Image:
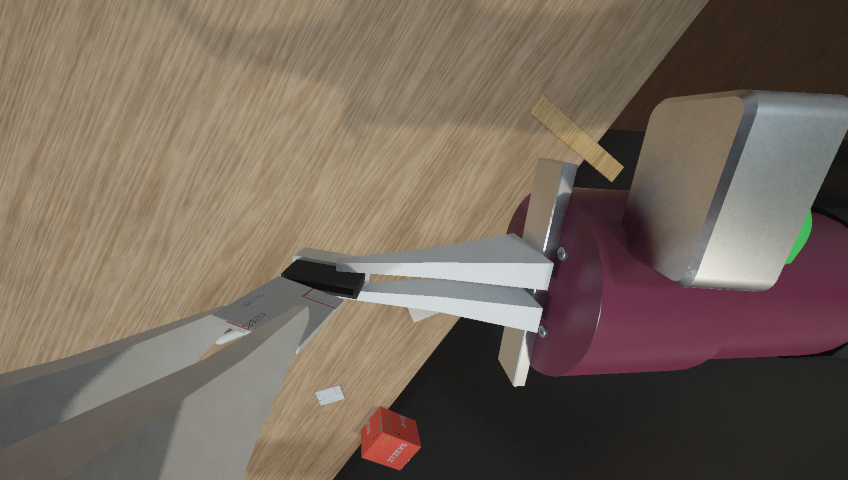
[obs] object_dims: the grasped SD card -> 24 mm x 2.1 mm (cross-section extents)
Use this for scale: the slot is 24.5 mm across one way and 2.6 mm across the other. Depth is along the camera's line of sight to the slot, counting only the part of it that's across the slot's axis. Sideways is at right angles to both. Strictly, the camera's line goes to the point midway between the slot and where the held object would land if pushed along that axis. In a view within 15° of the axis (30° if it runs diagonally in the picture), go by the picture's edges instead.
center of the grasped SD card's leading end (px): [310, 290]
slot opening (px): [319, 286]
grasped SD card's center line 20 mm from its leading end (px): [279, 314]
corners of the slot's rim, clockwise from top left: [284, 277], [353, 289], [353, 295], [284, 284]
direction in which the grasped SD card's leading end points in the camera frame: [0.13, -0.24, 0.96]
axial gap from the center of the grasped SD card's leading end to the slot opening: 3 mm
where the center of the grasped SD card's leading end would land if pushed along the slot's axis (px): [313, 286]
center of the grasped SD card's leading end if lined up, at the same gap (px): [316, 290]
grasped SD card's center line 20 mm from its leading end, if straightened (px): [286, 320]
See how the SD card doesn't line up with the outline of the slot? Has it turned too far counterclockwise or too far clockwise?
clockwise
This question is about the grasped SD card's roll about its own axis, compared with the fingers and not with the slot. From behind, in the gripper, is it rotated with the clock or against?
with
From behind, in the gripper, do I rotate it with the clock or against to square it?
against
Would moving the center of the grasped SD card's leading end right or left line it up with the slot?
right
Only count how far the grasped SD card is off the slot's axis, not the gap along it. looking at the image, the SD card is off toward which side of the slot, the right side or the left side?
the left side
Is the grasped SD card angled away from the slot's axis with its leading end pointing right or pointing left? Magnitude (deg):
right, 8°
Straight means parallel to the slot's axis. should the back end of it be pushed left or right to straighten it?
right
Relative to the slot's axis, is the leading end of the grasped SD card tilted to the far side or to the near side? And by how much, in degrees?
far side, 1°
